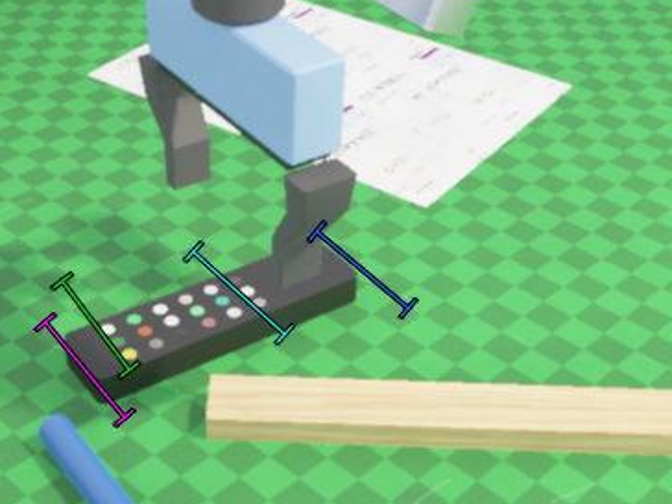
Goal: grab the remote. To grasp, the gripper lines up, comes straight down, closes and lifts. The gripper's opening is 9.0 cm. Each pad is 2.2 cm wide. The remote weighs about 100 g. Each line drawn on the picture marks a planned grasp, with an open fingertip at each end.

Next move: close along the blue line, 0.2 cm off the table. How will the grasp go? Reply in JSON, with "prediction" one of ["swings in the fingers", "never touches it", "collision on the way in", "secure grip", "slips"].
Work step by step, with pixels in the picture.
Open fingertips: (316, 231) and (408, 308)
Way in: clear.
Between the pads: nothing. They close 0.6 cm to the side of it.
Answer: {"prediction": "never touches it"}
